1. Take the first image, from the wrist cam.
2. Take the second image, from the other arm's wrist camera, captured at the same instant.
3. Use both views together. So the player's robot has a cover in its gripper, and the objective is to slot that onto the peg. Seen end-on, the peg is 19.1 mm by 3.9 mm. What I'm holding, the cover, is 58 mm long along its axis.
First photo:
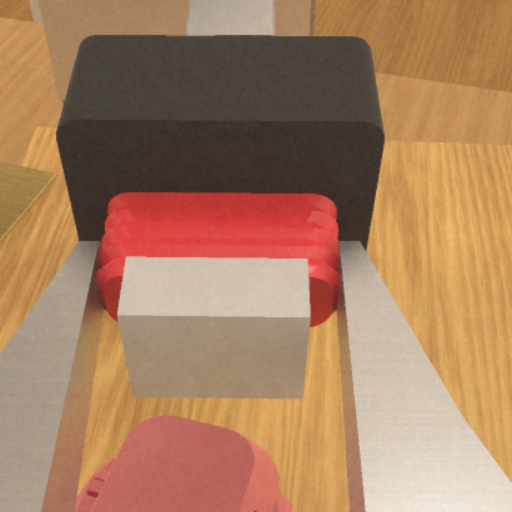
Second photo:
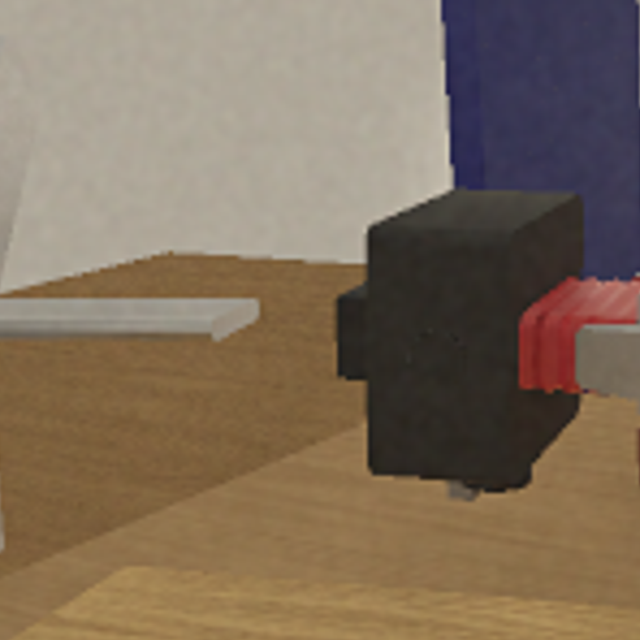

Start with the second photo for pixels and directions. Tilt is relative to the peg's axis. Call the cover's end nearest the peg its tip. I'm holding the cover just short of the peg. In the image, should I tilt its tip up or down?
Down
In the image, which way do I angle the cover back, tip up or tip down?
Tip down
